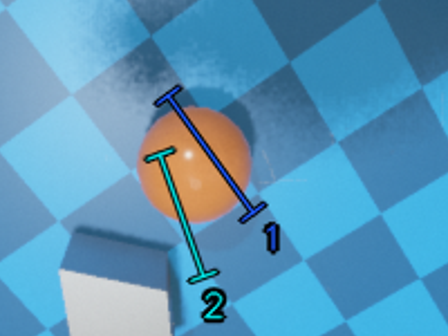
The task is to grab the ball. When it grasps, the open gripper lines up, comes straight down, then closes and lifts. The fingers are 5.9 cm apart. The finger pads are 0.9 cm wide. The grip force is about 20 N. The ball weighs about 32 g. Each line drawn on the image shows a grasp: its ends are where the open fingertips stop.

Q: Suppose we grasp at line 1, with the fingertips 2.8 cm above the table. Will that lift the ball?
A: Yes
